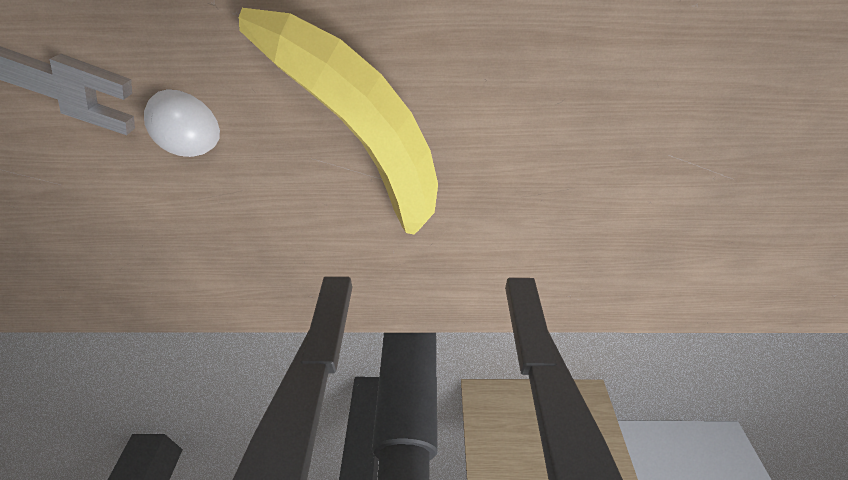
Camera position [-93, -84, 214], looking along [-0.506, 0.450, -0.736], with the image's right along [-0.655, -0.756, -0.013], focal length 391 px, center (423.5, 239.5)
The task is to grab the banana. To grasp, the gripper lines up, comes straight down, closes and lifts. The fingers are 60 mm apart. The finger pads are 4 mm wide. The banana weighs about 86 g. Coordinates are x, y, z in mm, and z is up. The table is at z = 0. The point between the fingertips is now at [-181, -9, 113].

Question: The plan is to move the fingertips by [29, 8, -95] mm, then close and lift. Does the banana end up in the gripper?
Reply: No
